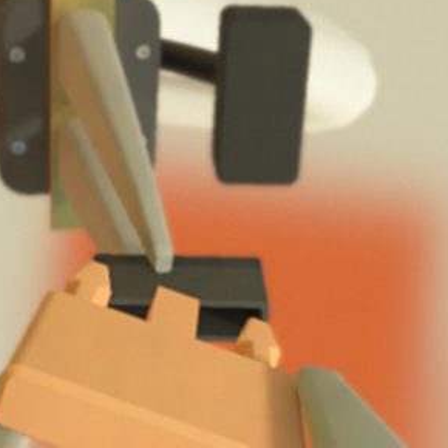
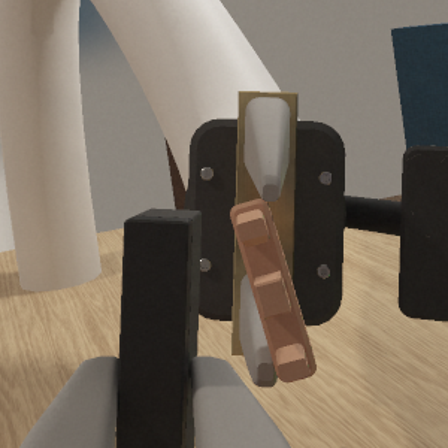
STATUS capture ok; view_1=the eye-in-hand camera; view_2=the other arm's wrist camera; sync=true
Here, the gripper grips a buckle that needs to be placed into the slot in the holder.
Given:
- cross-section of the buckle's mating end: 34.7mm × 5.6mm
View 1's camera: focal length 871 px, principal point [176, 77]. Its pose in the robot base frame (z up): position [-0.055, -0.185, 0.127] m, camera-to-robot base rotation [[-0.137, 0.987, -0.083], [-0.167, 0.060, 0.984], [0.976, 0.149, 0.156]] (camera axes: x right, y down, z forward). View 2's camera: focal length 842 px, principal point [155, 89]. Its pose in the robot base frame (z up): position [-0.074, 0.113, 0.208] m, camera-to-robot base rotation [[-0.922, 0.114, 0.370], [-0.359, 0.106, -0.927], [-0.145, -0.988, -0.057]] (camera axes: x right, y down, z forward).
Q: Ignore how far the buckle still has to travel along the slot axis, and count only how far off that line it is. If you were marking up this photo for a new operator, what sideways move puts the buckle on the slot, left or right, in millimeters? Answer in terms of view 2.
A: Left, 17 mm

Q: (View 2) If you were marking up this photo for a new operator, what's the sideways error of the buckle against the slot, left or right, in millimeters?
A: Right, 17 mm

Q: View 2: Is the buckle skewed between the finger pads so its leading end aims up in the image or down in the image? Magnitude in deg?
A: up, 4°

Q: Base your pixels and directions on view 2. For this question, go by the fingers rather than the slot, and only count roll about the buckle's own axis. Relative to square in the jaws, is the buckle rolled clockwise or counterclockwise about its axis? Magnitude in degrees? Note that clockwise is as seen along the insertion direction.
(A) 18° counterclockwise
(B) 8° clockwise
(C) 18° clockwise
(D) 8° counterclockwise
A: C

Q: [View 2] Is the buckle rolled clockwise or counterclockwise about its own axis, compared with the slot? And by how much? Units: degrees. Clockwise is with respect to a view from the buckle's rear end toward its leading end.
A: clockwise, 18°

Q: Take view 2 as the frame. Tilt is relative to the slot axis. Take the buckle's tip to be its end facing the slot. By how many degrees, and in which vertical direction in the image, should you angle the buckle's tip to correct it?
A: 3° down

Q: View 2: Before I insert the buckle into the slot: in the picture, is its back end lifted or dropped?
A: Dropped

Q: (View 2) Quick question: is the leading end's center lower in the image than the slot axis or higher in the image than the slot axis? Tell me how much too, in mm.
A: 0 mm
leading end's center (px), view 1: [173, 307]
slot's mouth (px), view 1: [173, 320]
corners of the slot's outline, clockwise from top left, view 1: [85, 303], [263, 307], [262, 337], [85, 333]
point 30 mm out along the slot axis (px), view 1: [168, 401]
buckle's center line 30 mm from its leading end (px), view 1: [156, 405]
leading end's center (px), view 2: [272, 299]
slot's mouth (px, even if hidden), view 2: [170, 327]
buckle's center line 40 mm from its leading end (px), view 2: [272, 279]
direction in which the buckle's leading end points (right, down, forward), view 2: [-0.14, -0.12, -0.98]
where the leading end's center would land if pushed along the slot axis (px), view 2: [274, 330]
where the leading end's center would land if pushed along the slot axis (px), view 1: [177, 241]

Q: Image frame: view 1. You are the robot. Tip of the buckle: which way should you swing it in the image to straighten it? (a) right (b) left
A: b
